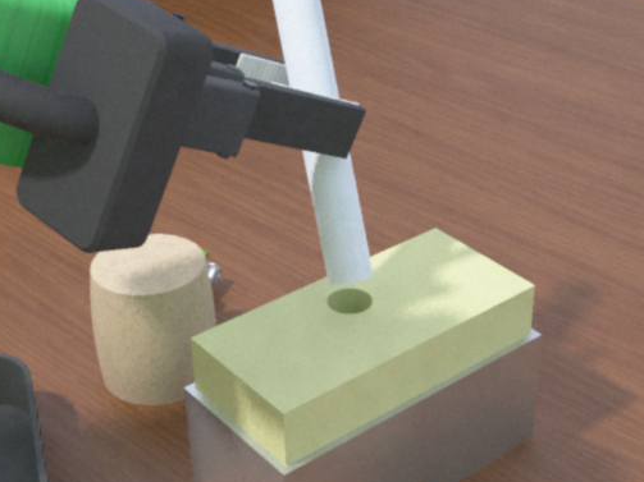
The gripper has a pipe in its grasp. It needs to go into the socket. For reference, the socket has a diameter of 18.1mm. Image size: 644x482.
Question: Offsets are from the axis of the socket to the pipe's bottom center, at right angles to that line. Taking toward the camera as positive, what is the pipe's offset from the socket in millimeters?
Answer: 3.9 mm

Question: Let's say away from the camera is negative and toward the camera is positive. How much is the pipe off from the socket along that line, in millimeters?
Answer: +3.9 mm

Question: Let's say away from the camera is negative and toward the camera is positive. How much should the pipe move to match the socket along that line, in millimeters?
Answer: -3.9 mm

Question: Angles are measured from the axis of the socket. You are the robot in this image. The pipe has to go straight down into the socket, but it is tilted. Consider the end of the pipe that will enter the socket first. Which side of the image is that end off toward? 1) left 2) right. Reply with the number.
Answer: 2

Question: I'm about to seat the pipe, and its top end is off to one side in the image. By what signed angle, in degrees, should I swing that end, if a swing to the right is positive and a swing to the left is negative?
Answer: 10°

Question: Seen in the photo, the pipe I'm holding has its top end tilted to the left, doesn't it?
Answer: Yes

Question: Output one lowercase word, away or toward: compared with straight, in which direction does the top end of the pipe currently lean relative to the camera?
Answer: away
